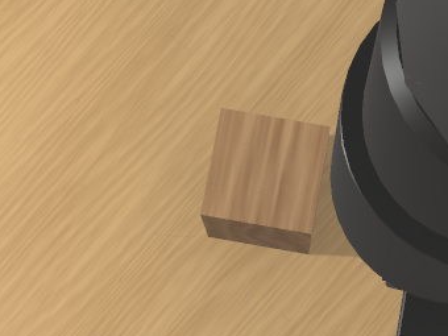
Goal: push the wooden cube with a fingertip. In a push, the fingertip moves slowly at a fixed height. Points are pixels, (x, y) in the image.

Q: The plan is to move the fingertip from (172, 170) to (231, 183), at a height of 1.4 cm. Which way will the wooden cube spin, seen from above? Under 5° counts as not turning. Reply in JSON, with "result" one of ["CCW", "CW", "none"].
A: {"result": "none"}
